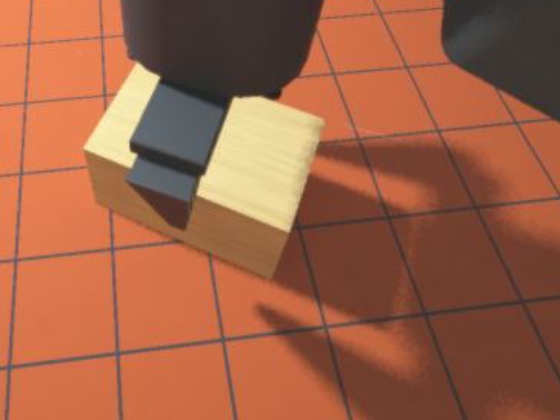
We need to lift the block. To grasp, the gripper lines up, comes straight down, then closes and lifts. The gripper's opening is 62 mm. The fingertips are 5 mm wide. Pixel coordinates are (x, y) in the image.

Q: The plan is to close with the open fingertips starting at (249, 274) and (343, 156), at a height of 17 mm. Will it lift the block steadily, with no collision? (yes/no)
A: no
